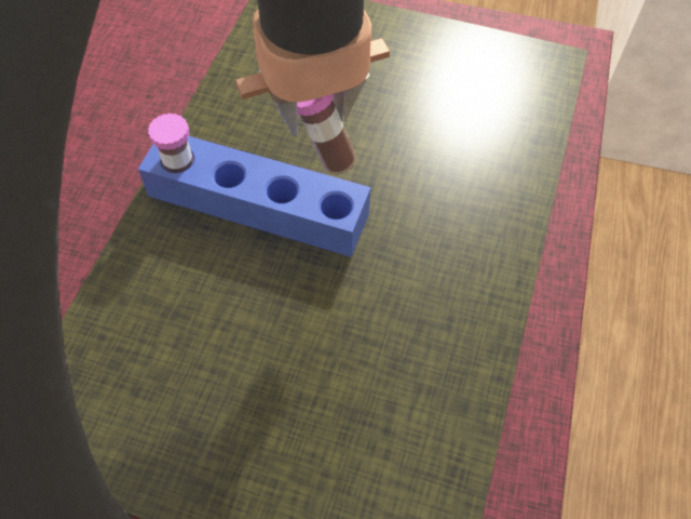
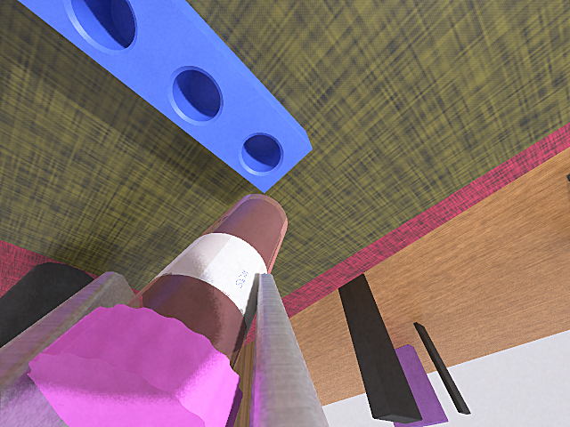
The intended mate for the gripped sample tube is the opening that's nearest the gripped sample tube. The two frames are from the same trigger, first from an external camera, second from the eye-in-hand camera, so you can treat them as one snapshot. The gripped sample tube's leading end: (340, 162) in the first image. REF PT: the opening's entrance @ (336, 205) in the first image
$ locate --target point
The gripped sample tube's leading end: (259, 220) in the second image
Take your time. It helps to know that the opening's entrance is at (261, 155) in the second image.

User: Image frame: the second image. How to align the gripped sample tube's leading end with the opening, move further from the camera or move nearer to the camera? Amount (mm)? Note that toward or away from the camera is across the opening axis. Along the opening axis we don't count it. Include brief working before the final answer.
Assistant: The second image: leading end at (259, 220), opening at (261, 155)
The first image: leading end at (340, 162), opening at (336, 205)
Let g be the gap along the axis, d the offset away from the second image's camera, and s the offset to the right in the second image
s ≈ 2.6 mm
In the second image it looks 28.8 mm out along the axis: 0.39 g + 0.92 d - 0.02 s = 28.8
In the first image it looks 32.9 mm out along the axis: 0.58 g - 0.78 d + 0.23 s = 32.9
Solving: g = 62.3 mm, d = 4.9 mm
=> Nearer, 4.9 mm
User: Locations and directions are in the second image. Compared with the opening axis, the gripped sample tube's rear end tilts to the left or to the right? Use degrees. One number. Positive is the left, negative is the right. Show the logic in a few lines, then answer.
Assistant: Leading end at (259, 220)
50 mm back along its center line: (203, 303)
If it were straight, that would be at (251, 332)
The difference has a component of 48.7 px to the left
At about 3.81 px/mm, that's 48.7 / 3.81 = 12.8 mm
Its rear end leans asin(12.8 / 50) = 15° that way, so its leading end points to the right
=> +15
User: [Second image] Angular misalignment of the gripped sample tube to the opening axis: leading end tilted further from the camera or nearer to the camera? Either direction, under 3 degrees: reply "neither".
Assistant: Further
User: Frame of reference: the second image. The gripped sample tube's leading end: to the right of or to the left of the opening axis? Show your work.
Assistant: Leading end at (259, 220), opening at (261, 155)
Gap along the axis ≈ 62.8 mm
Pushed straight in, it lands at (264, 162)
Its miss has a component of 3.9 px to the right
Scale that way ≈ 1.47 px/mm
Offset = 3.9 / 1.47 = 2.7 mm
=> Right
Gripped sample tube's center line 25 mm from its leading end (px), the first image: (330, 140)
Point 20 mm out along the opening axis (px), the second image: (259, 168)
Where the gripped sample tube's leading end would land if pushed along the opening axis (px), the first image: (340, 209)
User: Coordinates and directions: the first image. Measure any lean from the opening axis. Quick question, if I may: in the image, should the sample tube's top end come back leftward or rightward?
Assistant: It should come back 17° rightward.
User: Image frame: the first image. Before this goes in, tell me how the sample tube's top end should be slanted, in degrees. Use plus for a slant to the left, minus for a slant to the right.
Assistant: -17°
